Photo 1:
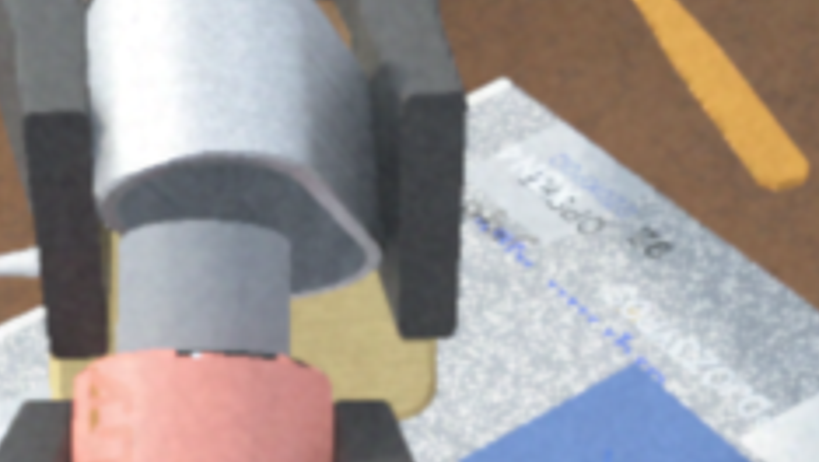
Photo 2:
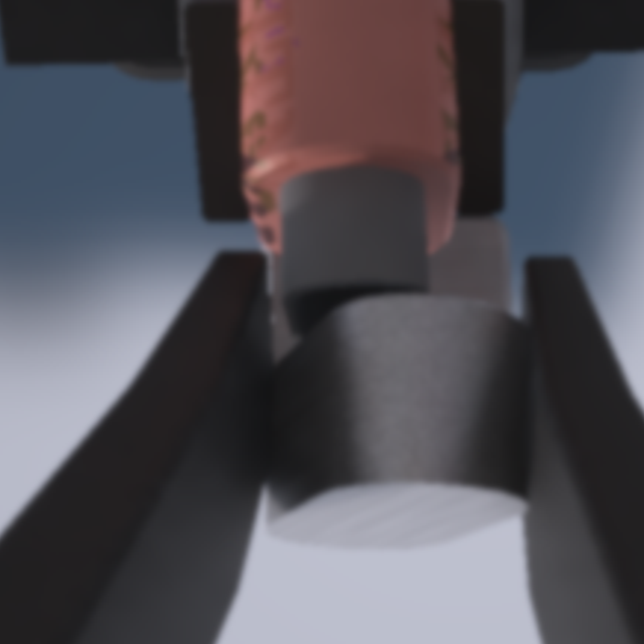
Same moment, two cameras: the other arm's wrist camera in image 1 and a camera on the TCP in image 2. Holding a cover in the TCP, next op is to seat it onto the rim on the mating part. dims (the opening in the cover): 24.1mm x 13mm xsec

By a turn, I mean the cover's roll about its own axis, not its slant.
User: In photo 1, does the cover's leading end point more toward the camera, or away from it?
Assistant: Toward

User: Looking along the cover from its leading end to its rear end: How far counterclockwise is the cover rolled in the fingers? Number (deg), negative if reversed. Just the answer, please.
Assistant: 24

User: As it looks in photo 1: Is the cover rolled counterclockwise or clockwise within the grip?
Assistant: Counterclockwise
